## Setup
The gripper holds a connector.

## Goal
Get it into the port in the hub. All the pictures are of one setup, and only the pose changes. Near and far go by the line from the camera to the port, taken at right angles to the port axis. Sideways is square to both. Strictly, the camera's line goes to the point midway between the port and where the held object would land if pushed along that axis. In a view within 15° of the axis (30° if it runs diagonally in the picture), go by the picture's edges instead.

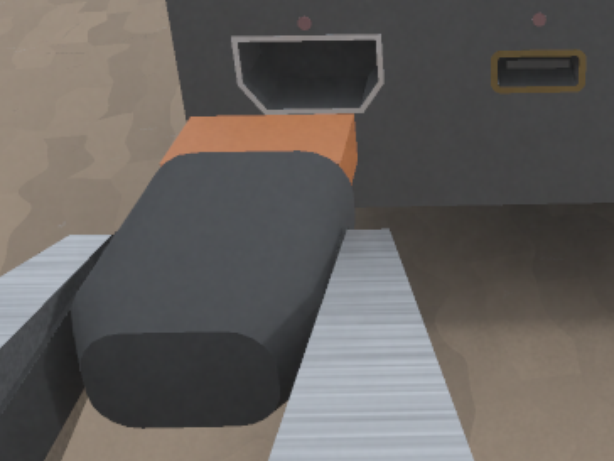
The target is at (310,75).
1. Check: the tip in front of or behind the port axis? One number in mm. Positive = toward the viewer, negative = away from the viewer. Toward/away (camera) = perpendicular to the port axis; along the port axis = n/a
0

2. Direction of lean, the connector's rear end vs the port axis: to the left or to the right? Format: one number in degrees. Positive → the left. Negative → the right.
0

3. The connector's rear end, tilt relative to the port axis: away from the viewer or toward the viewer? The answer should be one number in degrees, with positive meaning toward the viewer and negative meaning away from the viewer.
0

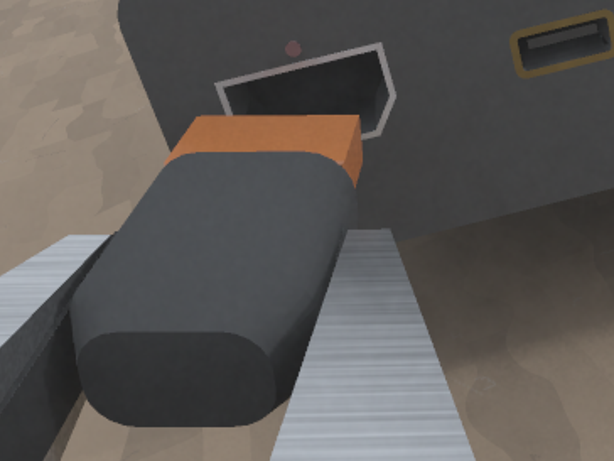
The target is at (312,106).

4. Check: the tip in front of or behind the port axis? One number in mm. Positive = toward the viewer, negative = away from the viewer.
-4

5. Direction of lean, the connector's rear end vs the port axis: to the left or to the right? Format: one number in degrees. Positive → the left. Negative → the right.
6

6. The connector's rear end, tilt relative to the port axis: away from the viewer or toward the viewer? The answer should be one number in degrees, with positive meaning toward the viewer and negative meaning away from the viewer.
-3

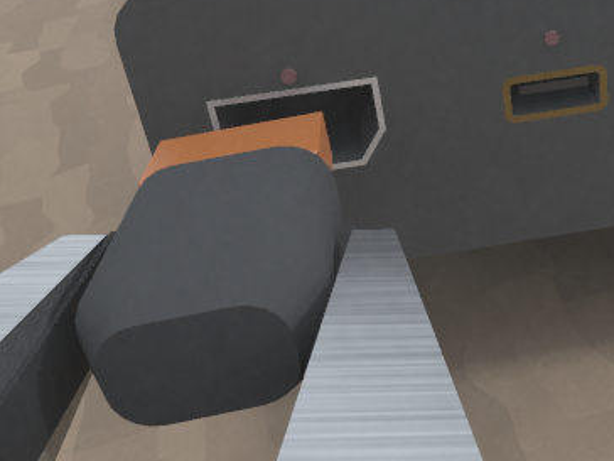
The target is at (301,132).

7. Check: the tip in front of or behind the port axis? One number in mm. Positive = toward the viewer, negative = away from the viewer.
-2

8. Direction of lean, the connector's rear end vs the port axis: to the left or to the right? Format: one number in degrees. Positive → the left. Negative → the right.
1

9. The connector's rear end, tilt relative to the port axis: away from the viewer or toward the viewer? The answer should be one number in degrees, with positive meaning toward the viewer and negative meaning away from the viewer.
6

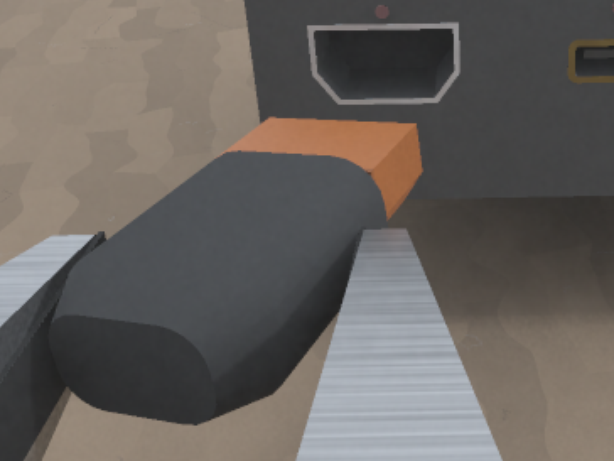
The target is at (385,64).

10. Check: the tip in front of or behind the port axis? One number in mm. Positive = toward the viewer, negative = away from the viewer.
-3

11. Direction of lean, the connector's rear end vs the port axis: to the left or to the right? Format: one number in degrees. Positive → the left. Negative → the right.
18

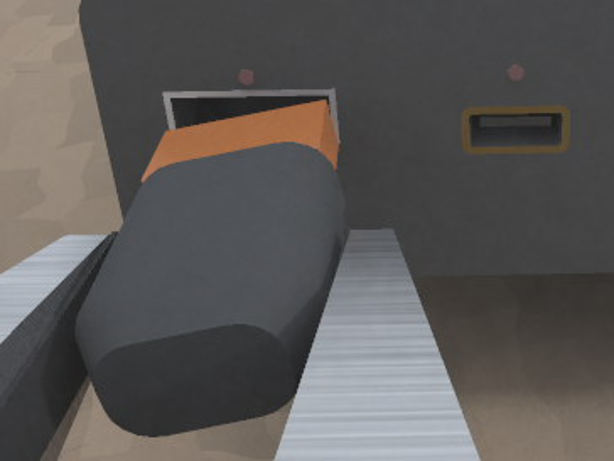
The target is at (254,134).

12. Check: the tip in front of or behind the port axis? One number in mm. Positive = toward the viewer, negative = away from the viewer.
2

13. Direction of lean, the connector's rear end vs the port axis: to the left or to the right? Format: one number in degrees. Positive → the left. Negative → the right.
-4

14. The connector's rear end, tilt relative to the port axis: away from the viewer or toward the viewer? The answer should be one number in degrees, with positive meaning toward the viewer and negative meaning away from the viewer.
2

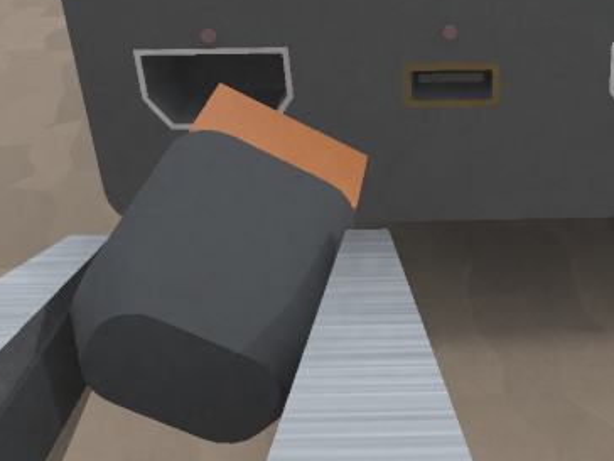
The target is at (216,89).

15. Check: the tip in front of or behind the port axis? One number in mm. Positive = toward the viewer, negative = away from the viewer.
7

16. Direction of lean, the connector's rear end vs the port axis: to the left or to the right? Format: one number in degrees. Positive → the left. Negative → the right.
0

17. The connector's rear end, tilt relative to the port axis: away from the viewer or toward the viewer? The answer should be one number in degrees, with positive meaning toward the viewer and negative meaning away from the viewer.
0

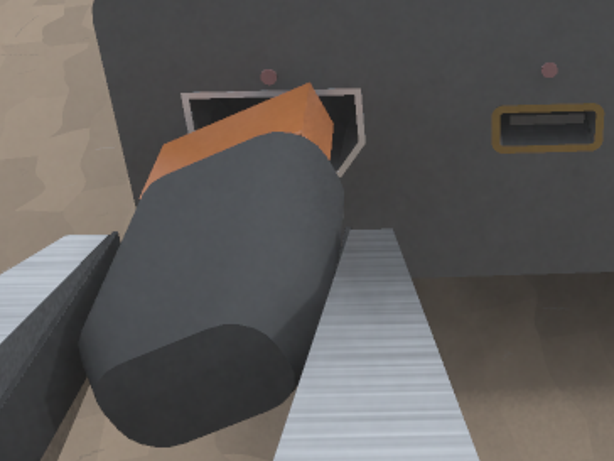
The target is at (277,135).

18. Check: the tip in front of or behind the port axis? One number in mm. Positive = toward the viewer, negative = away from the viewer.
-1

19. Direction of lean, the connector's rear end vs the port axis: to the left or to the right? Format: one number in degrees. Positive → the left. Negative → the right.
-3

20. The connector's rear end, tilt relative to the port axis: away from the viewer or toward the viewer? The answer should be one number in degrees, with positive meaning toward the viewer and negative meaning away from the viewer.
2

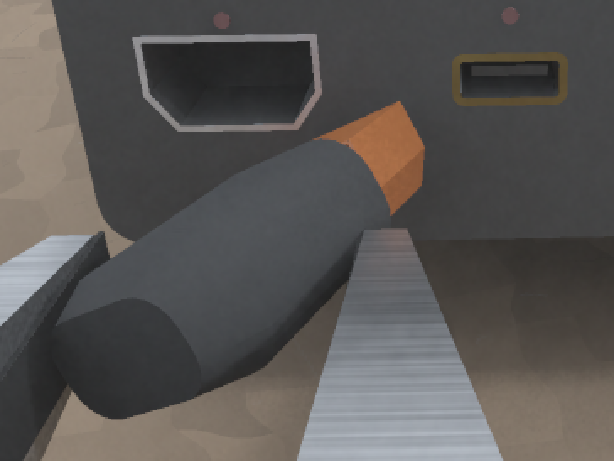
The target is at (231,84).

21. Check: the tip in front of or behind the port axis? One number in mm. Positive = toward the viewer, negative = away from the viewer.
-2

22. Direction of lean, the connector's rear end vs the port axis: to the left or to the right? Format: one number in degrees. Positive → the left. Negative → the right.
21
